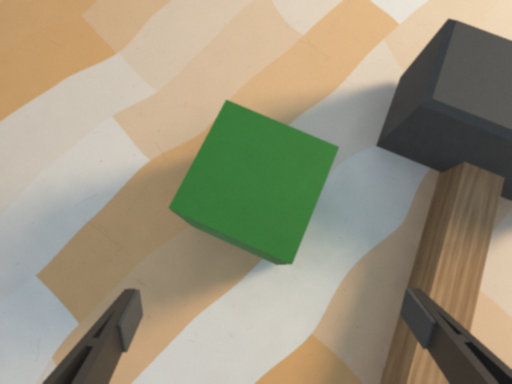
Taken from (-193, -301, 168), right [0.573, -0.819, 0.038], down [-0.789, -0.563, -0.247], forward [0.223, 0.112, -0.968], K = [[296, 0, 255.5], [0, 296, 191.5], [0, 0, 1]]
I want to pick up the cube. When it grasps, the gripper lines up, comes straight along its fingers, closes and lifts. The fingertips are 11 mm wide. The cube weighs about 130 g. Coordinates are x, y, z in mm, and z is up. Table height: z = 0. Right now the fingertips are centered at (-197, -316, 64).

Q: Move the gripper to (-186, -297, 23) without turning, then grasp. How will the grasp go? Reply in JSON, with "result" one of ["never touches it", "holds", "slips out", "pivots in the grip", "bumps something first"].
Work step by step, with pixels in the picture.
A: Open fingertips: (155, 248) and (335, 249)
Their height above the table: 23 mm
Way in: clear.
The fingers overlap it by 19 mm from their tips.
They meet a corner or a slope.
That's too steep for friction to hold.
Answer: {"result": "slips out"}

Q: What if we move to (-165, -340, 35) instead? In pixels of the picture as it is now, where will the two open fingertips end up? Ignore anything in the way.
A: (255, 264) and (449, 264)

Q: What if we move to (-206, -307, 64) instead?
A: (100, 310) and (365, 309)
